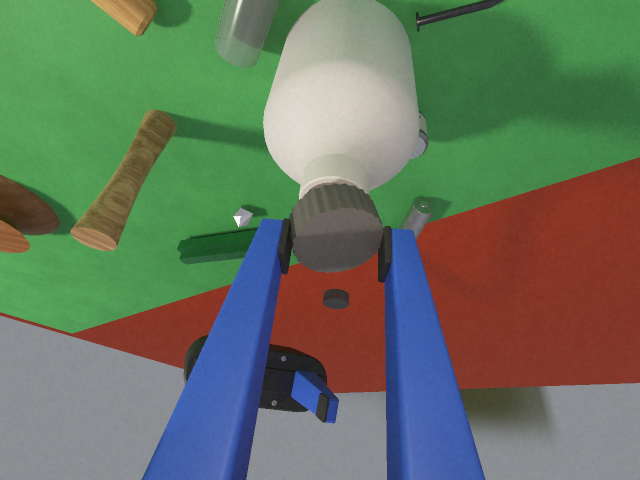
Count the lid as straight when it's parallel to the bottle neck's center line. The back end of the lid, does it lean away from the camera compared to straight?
No

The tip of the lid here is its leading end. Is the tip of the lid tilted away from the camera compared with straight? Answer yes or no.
yes

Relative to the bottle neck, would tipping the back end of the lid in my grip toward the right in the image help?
No
